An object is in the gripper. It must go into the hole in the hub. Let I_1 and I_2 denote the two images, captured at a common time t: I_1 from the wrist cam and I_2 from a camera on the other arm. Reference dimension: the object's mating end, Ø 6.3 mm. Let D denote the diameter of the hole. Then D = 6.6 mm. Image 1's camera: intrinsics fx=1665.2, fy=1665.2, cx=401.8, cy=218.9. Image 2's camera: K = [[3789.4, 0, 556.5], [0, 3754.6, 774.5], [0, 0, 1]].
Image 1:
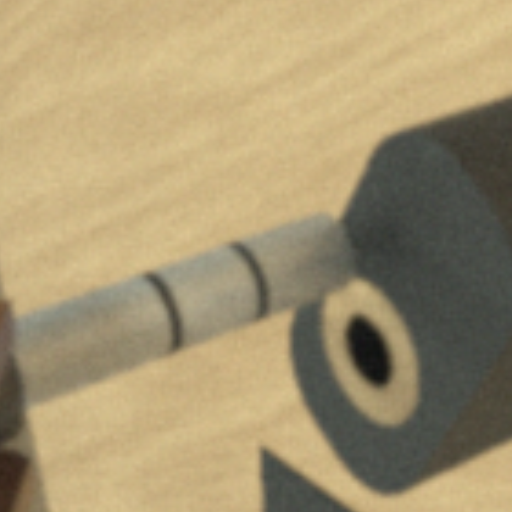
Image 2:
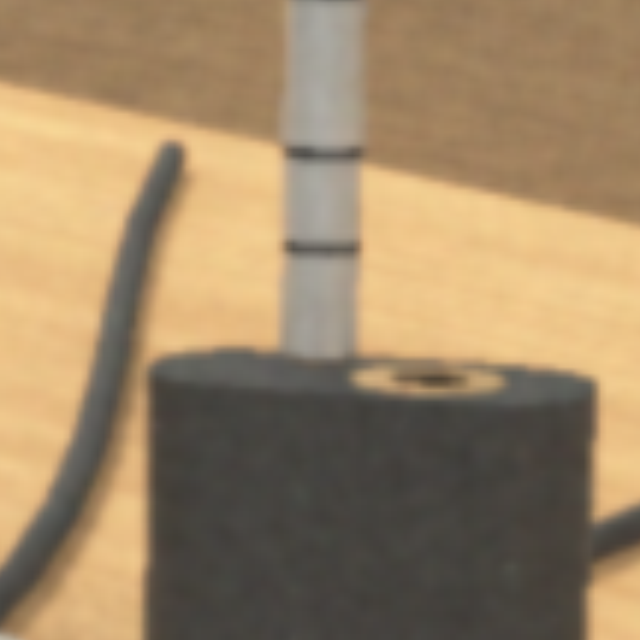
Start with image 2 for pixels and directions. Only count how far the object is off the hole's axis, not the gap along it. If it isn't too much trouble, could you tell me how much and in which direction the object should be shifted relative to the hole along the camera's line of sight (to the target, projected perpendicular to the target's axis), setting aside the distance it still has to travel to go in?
4 mm away from the camera

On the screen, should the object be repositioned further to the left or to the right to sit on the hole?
It should be repositioned further to the right.

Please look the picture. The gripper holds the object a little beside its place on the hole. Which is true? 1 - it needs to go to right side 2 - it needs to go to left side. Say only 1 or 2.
1

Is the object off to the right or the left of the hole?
It's off to the left.
